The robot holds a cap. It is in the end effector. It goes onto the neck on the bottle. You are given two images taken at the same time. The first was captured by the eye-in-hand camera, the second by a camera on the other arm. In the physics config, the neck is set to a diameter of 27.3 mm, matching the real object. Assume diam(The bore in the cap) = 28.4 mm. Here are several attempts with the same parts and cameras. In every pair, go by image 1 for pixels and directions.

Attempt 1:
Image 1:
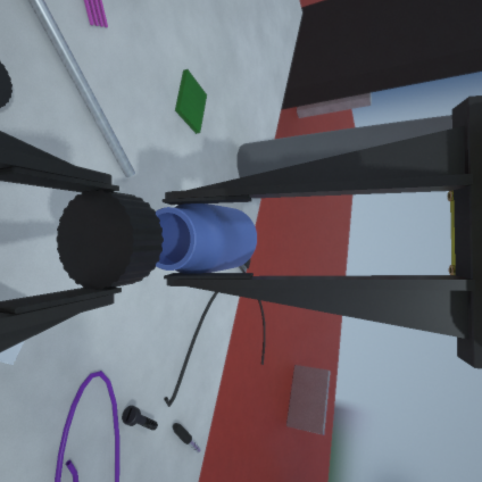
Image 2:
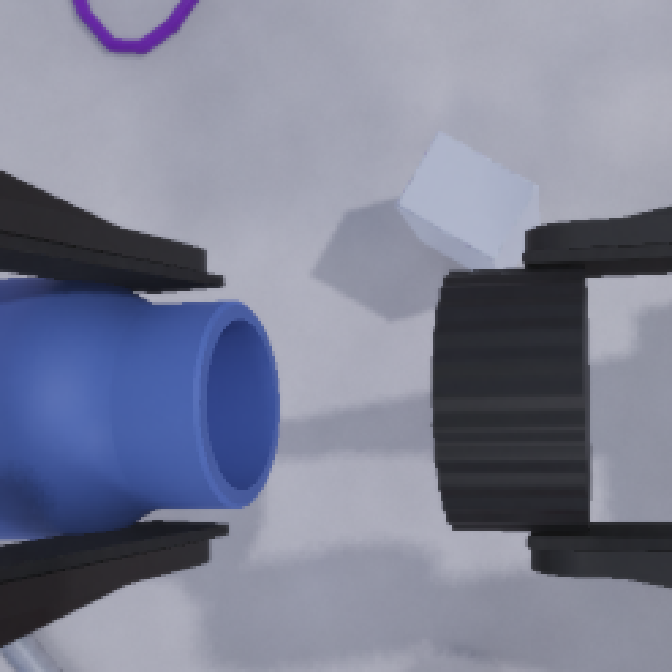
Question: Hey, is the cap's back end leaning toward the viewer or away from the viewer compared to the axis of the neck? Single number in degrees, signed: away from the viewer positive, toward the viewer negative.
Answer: 0
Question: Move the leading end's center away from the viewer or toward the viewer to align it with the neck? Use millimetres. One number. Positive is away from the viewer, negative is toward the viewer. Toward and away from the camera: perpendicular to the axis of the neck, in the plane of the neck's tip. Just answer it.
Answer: 0.0
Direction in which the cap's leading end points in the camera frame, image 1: [0.43, -0.01, 0.90]

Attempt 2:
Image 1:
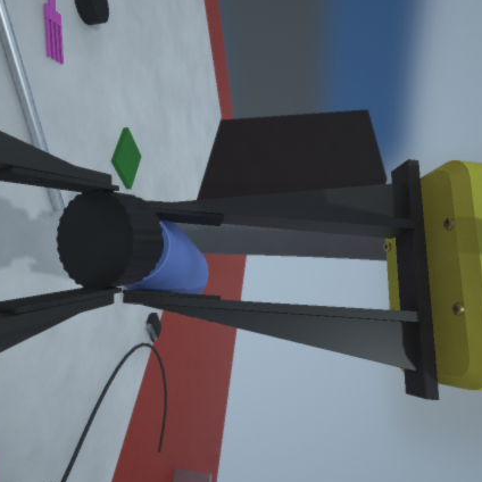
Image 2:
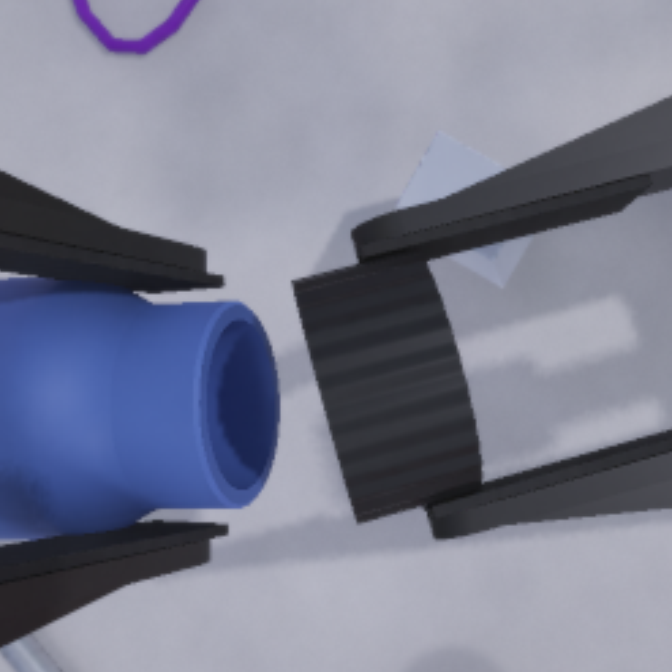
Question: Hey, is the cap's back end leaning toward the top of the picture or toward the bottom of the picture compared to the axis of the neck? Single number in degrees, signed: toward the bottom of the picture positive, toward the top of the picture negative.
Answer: 13
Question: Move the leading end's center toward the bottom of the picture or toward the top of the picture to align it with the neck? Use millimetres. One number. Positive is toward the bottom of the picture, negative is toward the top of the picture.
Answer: 0.0
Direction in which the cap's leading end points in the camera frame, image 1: [0.43, -0.01, 0.90]
